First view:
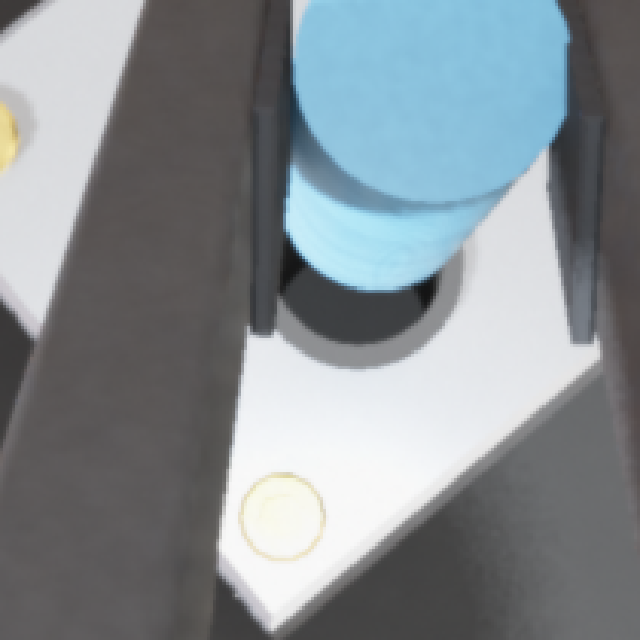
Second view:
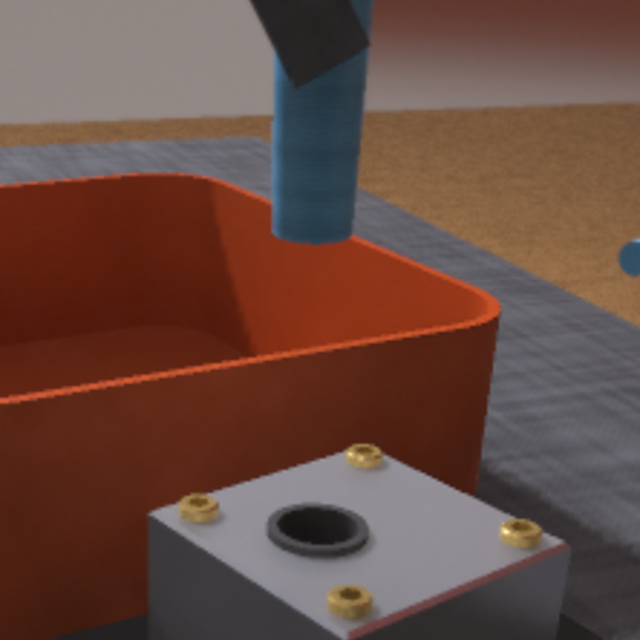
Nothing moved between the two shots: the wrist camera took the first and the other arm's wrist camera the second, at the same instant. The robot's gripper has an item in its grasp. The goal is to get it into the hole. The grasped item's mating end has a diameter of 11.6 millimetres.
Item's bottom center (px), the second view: (312, 232)
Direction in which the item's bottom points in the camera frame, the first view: [-0.05, 0.22, 0.98]
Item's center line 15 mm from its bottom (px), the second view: (318, 117)
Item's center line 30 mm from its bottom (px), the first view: (427, 77)
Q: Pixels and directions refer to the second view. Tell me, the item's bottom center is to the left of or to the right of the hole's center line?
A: Left
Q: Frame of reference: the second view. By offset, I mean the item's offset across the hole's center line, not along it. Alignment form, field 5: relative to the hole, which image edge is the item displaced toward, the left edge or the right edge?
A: Left edge
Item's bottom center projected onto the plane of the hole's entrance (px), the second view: (294, 525)
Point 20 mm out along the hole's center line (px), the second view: (326, 401)
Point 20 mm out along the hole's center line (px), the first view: (364, 209)
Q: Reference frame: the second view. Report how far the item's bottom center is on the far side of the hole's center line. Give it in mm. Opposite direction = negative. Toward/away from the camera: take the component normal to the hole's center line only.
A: -0.4
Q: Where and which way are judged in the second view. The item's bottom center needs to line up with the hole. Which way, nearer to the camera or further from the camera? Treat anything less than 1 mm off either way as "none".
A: none
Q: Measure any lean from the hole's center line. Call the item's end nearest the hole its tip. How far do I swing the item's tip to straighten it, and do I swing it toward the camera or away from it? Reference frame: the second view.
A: 3°, toward the camera
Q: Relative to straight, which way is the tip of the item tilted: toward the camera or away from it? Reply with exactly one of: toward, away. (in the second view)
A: away
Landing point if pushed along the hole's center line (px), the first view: (360, 309)
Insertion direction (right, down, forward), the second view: [-0.03, 0.88, 0.47]
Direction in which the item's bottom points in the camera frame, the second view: [-0.01, 0.86, 0.51]
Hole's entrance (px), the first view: (358, 260)
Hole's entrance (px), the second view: (317, 525)
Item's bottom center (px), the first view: (377, 193)
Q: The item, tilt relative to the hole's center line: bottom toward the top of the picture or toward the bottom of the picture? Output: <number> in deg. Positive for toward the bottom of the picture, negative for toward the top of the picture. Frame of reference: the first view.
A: -1
